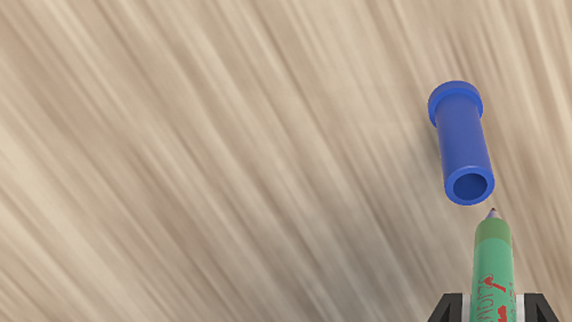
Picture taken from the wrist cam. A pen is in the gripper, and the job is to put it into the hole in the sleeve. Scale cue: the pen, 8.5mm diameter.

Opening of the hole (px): (470, 186)
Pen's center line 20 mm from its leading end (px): (493, 248)
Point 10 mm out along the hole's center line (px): (475, 213)

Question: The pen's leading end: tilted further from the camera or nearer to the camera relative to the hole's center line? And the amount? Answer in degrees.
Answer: Further, 21°

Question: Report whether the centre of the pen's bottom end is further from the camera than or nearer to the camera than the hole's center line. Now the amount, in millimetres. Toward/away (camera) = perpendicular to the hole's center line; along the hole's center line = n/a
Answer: Nearer, 1.9 mm
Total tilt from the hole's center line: 22°
